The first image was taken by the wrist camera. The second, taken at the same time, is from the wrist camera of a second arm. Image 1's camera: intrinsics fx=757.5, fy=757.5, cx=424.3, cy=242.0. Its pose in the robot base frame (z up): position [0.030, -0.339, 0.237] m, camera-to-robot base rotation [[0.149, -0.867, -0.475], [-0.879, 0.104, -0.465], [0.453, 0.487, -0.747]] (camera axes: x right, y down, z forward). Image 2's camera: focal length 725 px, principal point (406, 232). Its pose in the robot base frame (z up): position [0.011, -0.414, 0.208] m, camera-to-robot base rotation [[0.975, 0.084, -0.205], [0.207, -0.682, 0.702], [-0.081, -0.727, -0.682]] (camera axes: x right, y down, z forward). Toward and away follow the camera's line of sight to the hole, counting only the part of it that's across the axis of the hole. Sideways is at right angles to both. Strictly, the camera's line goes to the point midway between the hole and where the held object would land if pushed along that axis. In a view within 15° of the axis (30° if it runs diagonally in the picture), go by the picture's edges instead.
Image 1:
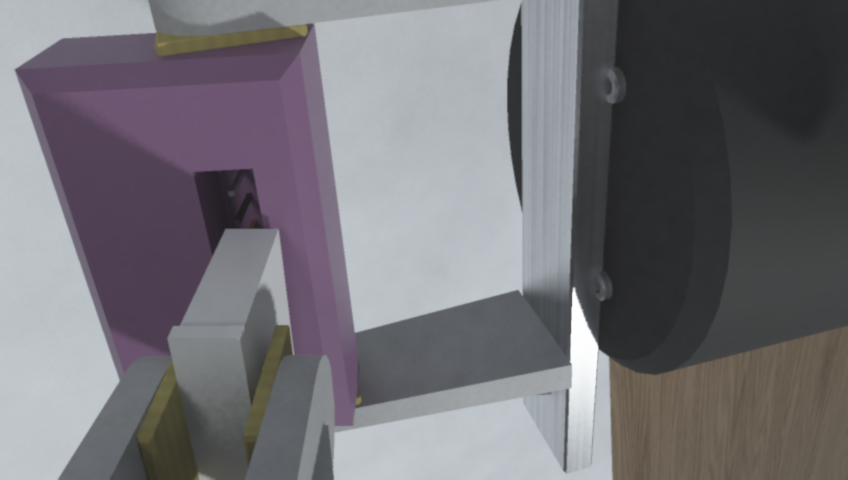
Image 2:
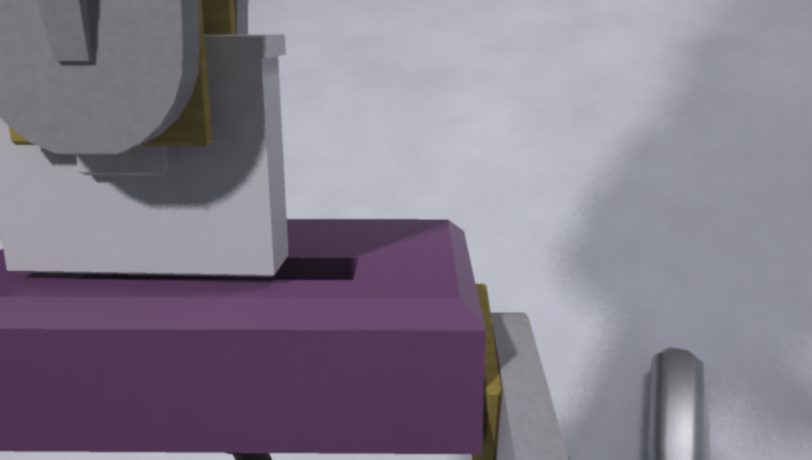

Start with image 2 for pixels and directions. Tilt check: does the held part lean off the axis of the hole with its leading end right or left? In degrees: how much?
0°
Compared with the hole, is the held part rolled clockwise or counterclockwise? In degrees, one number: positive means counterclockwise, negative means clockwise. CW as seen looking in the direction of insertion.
-3
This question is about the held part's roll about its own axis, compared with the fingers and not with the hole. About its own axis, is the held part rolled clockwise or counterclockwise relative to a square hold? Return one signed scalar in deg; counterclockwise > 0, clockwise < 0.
0
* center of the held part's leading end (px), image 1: (265, 318)
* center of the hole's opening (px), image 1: (243, 269)
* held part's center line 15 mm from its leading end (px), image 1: (242, 392)
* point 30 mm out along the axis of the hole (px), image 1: (180, 432)
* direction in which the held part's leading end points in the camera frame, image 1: [0.00, -0.50, 0.86]
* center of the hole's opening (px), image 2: (225, 268)
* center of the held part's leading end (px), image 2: (152, 265)
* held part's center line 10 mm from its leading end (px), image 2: (142, 173)
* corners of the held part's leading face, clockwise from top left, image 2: (7, 273), (42, 253), (288, 257), (274, 277)
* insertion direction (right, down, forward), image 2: [0.00, 0.96, 0.28]
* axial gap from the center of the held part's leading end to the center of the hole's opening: 0.001 m
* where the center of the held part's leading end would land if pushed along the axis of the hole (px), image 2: (153, 273)
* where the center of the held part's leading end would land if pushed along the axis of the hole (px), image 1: (266, 313)
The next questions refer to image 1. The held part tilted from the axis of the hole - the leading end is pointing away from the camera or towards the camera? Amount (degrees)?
0°
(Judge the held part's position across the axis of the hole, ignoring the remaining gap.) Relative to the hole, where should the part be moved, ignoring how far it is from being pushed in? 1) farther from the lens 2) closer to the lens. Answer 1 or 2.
2
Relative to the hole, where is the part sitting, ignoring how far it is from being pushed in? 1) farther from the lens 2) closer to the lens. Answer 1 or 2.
1
